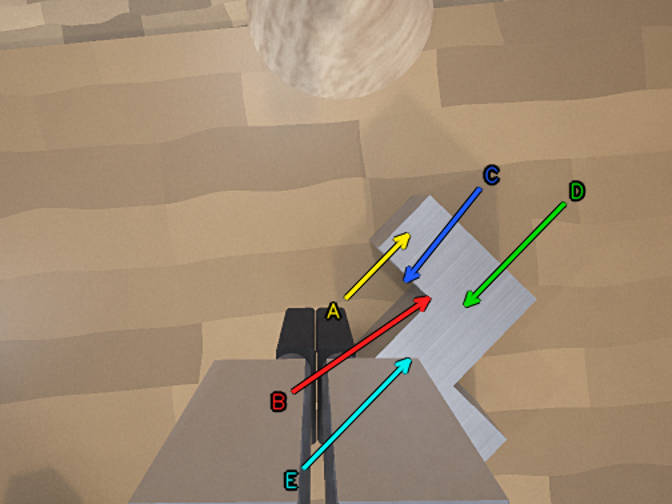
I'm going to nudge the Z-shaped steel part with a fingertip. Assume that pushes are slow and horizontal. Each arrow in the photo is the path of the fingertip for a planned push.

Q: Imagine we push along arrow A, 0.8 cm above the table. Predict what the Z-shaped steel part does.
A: It slides, and turns clockwise by about 25° (seen from above).
